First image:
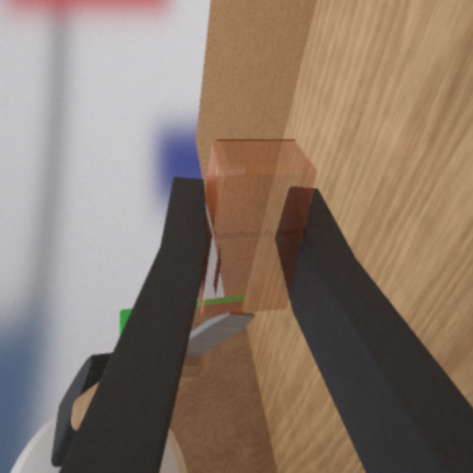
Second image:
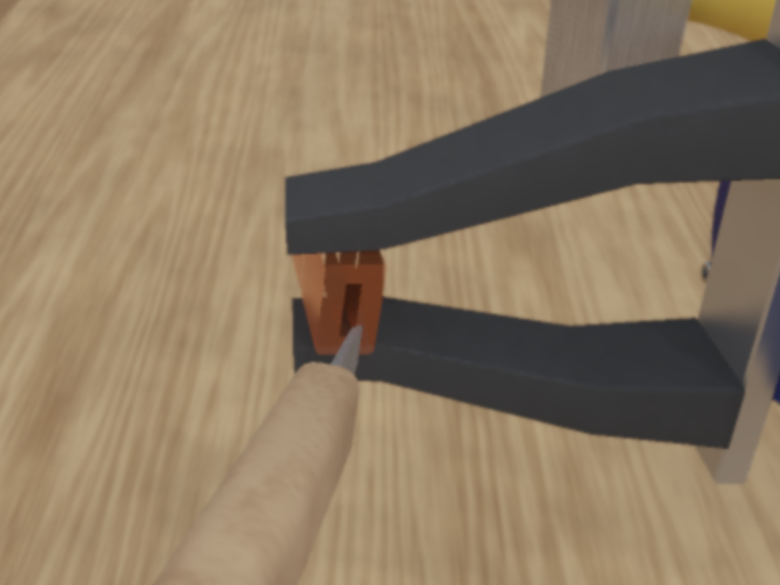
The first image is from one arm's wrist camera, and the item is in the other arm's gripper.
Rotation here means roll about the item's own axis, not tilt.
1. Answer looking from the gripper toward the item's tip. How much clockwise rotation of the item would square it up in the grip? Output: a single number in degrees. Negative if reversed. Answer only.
-4

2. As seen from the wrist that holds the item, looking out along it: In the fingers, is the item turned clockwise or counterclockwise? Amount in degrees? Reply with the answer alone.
4° clockwise
